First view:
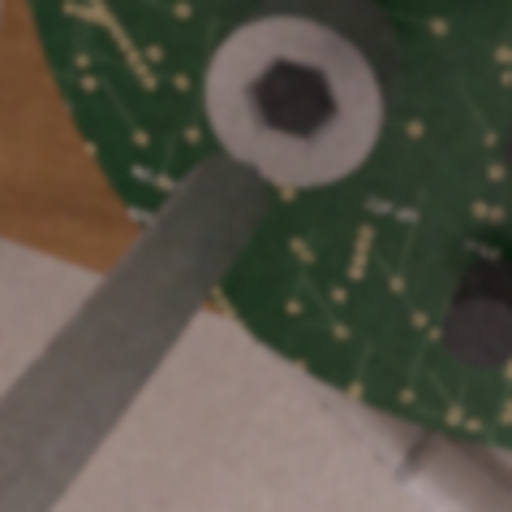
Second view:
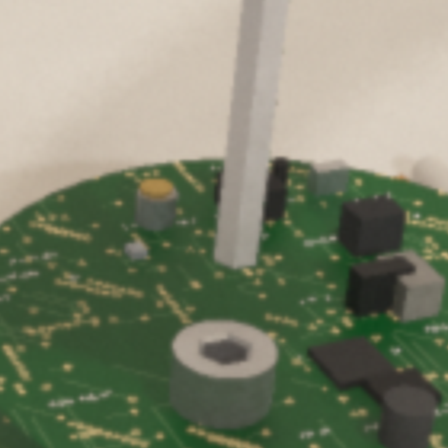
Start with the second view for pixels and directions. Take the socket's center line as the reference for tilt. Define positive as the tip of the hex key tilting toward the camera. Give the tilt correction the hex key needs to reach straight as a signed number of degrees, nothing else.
3
